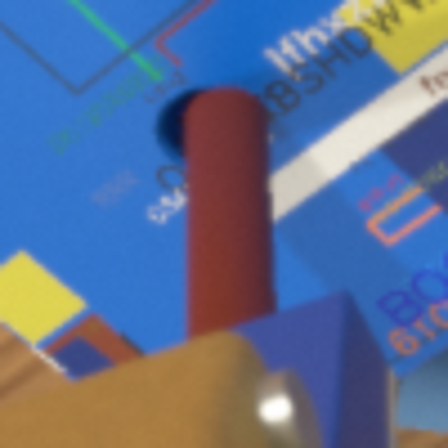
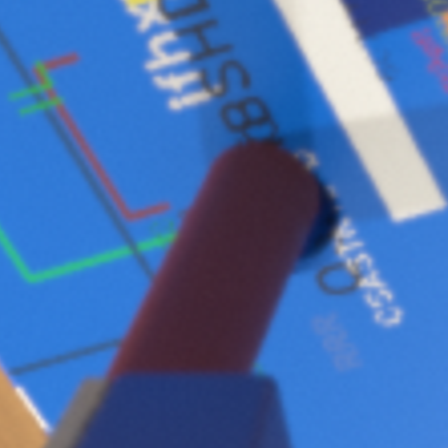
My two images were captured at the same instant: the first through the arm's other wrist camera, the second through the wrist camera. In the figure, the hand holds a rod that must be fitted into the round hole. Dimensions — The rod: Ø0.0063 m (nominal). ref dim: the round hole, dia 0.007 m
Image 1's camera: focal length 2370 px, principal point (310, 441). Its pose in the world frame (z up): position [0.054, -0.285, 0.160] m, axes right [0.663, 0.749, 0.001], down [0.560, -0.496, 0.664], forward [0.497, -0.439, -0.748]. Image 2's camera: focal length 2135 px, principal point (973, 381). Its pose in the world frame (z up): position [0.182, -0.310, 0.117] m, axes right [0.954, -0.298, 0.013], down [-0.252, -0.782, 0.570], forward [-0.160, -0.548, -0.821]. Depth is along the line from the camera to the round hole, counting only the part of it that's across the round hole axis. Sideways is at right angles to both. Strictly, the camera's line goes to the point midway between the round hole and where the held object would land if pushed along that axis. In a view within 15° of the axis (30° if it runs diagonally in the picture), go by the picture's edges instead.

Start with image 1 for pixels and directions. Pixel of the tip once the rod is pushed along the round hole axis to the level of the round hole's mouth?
(227, 119)

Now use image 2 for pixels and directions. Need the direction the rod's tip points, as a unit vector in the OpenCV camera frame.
[-0.06, -0.55, 0.83]

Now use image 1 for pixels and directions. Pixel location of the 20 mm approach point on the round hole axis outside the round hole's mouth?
(198, 292)

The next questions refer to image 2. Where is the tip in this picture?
(263, 190)

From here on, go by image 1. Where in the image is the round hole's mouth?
(207, 130)

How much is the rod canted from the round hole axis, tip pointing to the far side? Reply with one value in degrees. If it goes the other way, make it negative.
-2

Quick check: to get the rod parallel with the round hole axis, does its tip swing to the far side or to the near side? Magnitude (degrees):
2° to the far side

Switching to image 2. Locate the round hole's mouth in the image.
(276, 215)

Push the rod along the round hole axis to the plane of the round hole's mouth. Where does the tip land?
(264, 188)

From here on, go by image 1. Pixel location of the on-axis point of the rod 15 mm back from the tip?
(230, 245)

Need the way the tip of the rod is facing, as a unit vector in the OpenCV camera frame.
[-0.04, -0.69, 0.72]

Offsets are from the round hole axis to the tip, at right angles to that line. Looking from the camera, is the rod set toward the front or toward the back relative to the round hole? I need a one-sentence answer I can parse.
It is set toward the front.

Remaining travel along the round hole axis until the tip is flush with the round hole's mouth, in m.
0.000 m

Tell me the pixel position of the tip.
(227, 121)

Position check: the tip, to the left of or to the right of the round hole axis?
Right

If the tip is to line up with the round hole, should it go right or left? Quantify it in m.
0.001 m left

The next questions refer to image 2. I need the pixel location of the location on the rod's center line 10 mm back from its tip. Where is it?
(223, 279)
